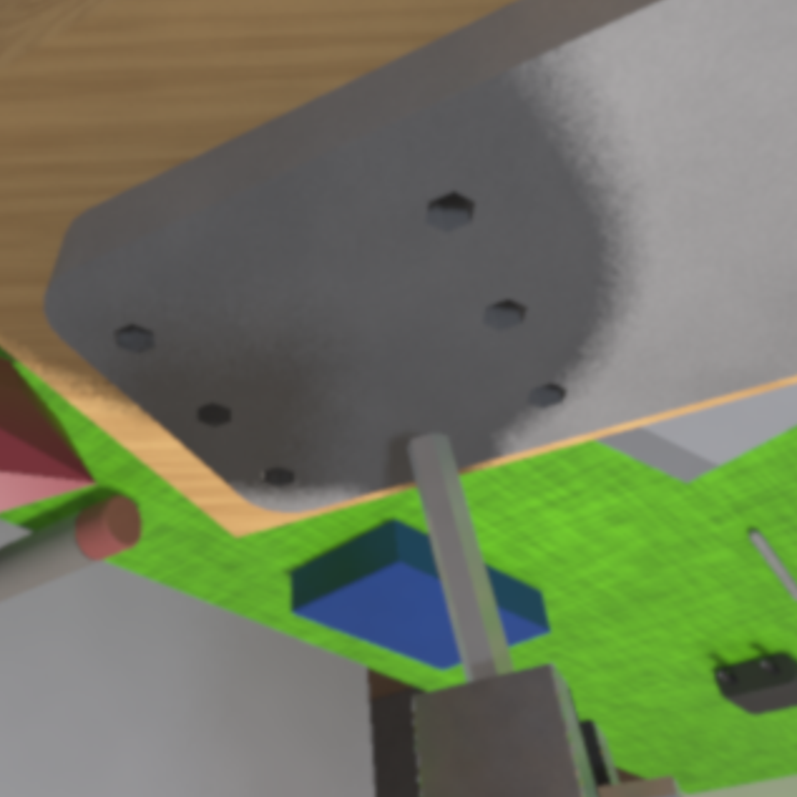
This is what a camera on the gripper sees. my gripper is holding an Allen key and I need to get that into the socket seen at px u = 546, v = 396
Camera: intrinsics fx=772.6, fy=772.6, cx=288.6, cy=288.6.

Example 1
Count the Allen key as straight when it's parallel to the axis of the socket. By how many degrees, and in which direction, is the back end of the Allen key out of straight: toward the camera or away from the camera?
15°, away from the camera
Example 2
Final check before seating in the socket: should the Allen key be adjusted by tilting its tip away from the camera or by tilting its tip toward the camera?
It should be adjusted by tilting its tip 15° away from the camera.
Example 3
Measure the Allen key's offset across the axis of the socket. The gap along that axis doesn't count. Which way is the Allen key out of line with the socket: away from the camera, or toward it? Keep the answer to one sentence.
It is out of line toward the camera.
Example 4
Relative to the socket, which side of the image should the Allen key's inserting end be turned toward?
Right
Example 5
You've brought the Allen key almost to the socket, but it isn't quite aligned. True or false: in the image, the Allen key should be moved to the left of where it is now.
False
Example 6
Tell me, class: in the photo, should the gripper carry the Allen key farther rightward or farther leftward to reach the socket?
It should carry it farther rightward.
